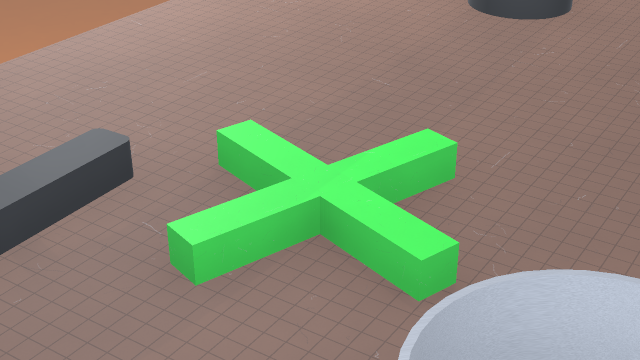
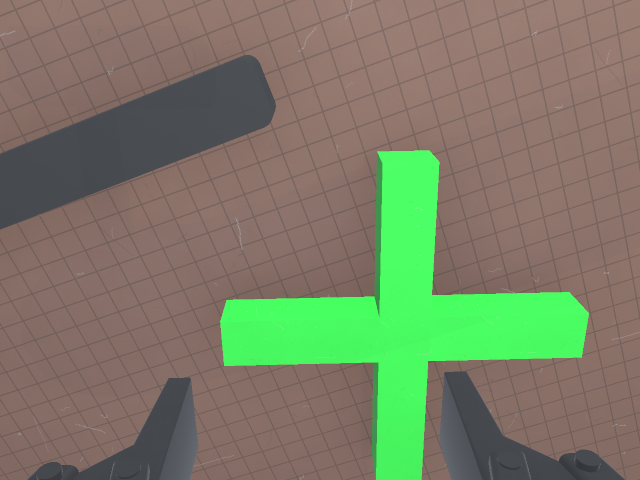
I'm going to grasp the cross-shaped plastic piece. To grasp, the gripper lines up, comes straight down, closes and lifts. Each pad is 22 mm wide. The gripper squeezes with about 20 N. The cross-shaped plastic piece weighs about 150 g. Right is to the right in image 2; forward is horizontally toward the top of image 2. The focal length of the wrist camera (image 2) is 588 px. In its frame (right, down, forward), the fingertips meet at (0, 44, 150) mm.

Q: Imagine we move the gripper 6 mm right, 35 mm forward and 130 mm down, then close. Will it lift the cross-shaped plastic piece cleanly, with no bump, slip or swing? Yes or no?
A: No

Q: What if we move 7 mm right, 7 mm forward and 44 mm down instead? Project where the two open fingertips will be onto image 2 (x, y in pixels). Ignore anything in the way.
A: (239, 308) and (435, 304)

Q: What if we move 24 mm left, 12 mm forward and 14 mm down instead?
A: (110, 343) and (344, 338)

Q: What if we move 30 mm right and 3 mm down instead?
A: (314, 404) and (555, 399)
